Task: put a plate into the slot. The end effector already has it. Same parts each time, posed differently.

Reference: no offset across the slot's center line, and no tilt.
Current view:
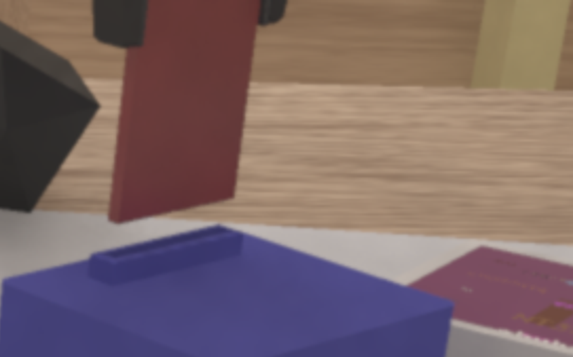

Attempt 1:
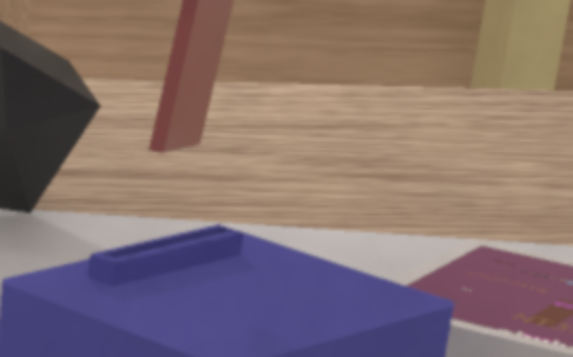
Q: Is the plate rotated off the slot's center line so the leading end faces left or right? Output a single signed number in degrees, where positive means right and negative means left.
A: -6.3

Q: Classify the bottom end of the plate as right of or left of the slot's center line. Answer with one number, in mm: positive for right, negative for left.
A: -1.0

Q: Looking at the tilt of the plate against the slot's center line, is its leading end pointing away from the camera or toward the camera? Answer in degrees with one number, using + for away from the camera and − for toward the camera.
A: -9.4

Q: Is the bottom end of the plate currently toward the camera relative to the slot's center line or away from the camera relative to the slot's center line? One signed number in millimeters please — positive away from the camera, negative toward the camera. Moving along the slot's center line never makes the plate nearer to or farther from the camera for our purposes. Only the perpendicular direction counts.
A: -6.8
